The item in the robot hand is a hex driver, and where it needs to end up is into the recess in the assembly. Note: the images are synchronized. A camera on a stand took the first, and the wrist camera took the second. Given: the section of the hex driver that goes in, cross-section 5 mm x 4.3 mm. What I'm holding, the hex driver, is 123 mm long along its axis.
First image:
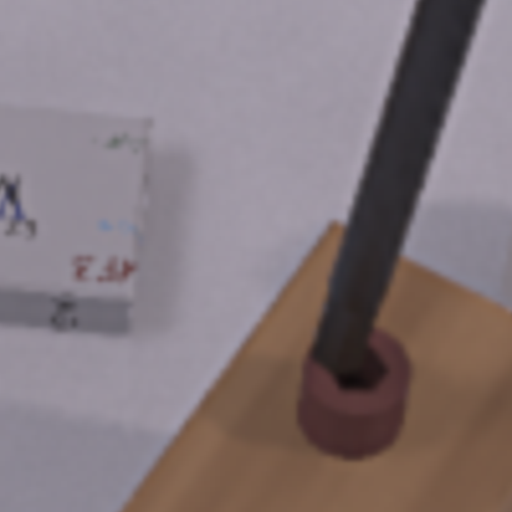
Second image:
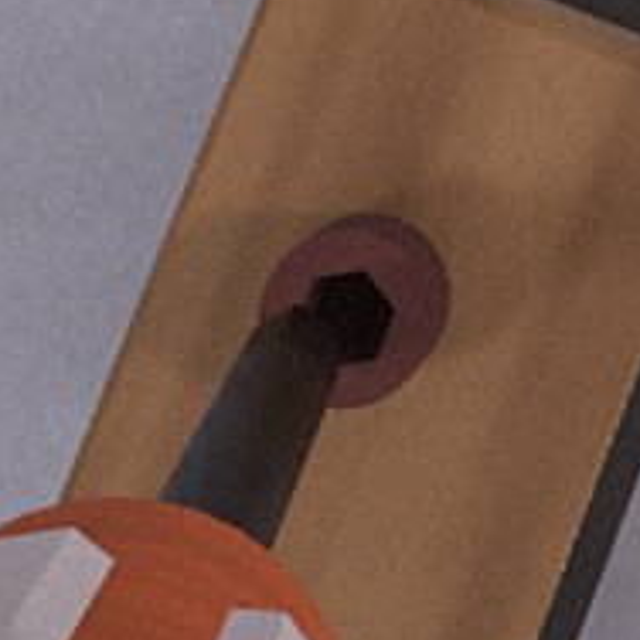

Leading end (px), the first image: (336, 352)
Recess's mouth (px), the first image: (357, 368)
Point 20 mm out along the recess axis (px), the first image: (378, 226)
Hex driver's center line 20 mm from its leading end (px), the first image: (380, 218)
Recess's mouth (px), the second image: (345, 318)
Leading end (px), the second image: (296, 352)
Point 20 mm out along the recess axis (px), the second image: (267, 389)
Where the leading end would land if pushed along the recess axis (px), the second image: (308, 341)
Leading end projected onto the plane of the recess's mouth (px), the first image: (333, 376)

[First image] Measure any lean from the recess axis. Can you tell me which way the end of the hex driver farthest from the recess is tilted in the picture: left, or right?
Right

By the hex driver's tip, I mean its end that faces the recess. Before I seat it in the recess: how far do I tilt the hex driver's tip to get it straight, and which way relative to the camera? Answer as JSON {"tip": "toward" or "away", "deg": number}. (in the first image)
{"tip": "toward", "deg": 1.7}

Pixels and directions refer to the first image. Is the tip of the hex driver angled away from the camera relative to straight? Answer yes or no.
yes

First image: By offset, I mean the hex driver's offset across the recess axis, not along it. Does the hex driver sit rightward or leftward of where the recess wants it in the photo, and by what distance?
Leftward, 1.9 mm

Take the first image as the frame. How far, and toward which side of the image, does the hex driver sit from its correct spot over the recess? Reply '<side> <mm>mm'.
left 1.9mm

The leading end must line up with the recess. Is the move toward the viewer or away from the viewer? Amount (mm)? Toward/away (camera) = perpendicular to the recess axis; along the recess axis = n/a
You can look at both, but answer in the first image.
1.0 mm away

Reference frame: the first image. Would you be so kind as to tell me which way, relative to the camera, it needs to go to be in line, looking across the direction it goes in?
Away from the camera

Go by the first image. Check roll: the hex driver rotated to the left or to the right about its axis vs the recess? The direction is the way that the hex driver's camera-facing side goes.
Right

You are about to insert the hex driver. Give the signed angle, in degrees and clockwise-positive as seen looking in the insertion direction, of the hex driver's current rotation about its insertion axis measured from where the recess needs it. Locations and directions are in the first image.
-20.9°

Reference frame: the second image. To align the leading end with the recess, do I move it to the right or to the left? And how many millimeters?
1.9 mm right
